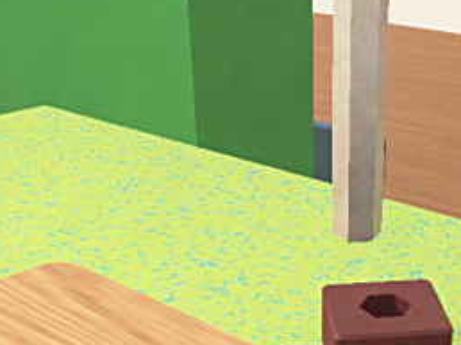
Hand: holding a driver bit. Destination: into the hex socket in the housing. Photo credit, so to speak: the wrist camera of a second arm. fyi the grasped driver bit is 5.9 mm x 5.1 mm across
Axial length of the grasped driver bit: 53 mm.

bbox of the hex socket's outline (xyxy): [359, 293, 410, 317]
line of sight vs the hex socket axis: 61°
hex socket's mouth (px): (385, 305)
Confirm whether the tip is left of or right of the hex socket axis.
left
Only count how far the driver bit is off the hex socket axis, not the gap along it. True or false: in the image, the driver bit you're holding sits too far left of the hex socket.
True
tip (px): (357, 234)
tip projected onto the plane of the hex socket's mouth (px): (355, 306)
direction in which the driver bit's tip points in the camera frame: [-0.02, 0.87, 0.50]
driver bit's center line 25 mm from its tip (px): (361, 14)
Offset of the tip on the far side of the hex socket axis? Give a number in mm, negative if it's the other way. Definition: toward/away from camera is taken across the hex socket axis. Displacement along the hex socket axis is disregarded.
-1
